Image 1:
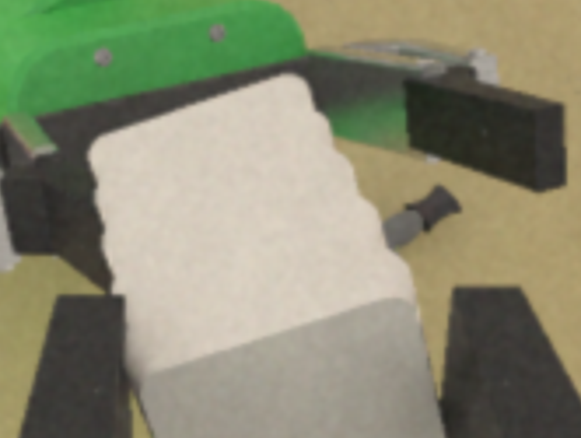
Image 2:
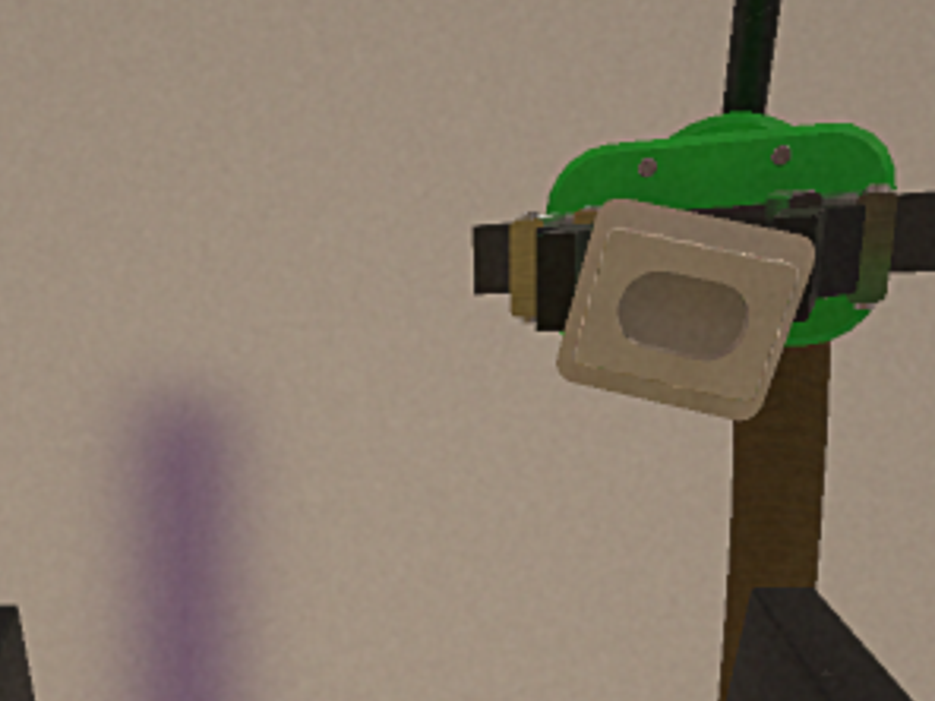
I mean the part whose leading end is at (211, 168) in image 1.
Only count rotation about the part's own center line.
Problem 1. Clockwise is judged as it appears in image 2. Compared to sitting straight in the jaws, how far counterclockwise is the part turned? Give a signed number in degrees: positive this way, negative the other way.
-15
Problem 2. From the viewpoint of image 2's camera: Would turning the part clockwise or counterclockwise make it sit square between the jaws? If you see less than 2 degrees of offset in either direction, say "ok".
counterclockwise
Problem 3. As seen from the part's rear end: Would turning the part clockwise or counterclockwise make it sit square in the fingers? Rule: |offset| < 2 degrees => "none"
clockwise
